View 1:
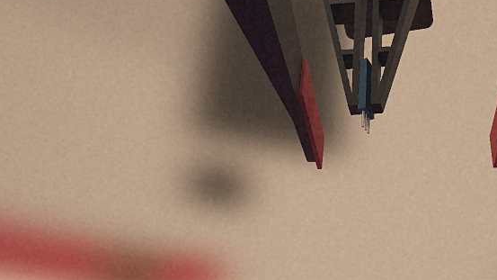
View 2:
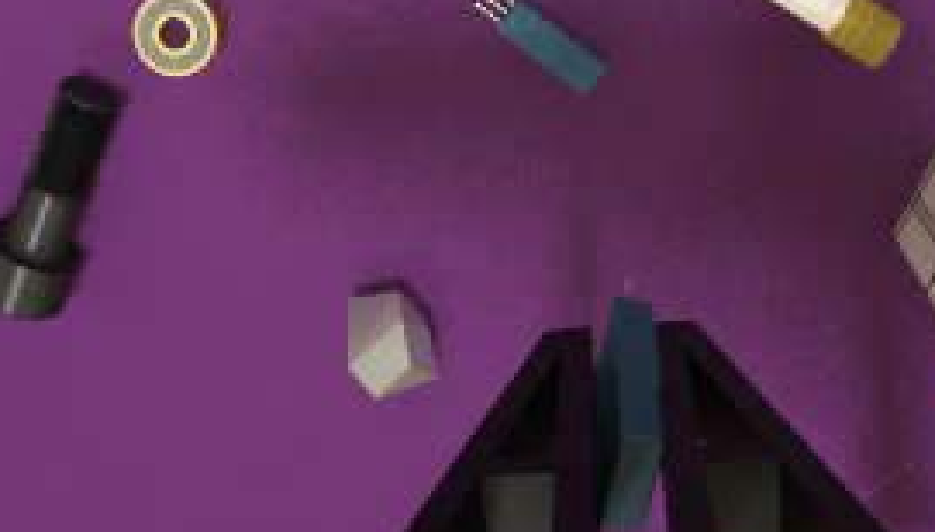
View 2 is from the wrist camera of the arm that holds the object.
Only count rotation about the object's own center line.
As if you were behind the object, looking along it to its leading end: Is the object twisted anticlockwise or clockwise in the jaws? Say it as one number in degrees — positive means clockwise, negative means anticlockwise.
16
